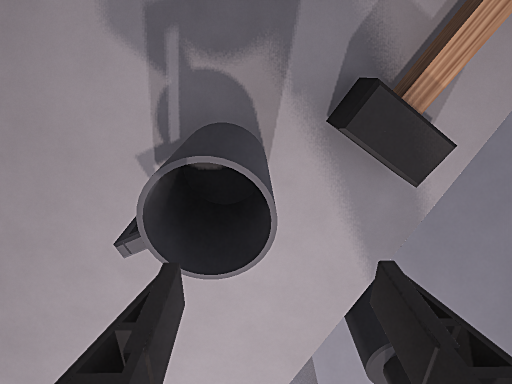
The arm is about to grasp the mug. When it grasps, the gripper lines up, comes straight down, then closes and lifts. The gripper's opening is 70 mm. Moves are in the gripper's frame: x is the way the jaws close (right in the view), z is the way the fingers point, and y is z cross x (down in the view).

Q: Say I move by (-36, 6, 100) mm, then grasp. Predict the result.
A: A finger hits the mug on the way in.
